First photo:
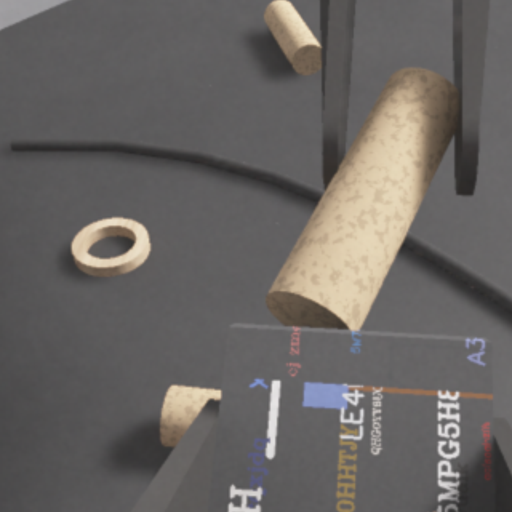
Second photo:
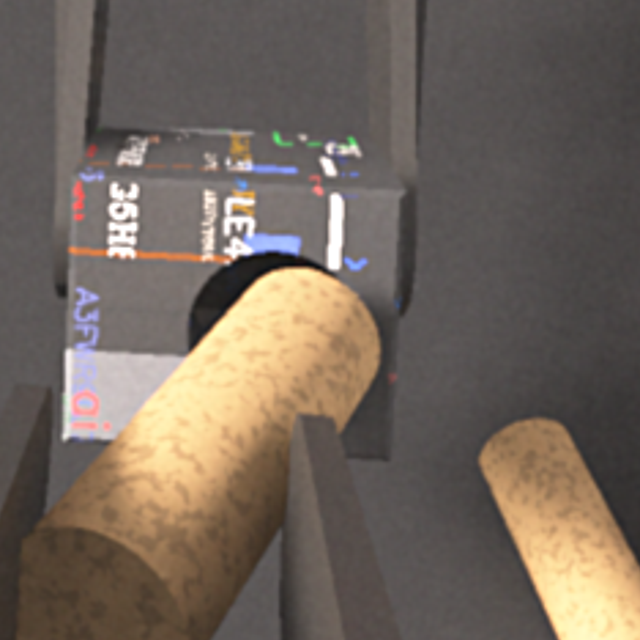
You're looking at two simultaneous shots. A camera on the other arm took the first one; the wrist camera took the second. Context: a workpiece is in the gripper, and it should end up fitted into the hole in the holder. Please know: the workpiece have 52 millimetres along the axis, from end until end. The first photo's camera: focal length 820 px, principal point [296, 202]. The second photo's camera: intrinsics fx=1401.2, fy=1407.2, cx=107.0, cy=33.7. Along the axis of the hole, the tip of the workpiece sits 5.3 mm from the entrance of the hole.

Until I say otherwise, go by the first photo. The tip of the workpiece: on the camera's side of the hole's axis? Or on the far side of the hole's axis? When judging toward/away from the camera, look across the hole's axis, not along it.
Camera's side
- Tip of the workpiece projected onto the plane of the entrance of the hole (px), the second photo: [303, 324]
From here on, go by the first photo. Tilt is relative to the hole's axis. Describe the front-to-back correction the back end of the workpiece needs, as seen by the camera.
Leaning toward the camera
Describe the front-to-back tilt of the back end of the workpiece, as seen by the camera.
Leaning away from the camera
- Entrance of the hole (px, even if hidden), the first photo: [328, 355]
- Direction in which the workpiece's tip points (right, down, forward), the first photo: [-0.44, 0.76, -0.49]
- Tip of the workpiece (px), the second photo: [307, 338]
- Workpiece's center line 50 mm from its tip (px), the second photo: [102, 609]
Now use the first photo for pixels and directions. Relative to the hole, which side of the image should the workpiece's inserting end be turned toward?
Right
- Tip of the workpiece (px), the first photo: [309, 320]
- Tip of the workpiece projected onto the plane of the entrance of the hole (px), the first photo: [306, 352]
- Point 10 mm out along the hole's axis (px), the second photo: [277, 364]
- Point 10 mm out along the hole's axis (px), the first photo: [331, 296]
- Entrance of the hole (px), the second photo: [273, 335]
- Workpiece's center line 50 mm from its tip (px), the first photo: [421, 105]
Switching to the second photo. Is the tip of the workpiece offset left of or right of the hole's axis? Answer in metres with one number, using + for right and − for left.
+0.0036
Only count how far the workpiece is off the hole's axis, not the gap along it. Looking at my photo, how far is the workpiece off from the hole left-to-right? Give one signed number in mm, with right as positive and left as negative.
+3.6 mm
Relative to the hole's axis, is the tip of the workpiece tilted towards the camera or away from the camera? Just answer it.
Towards
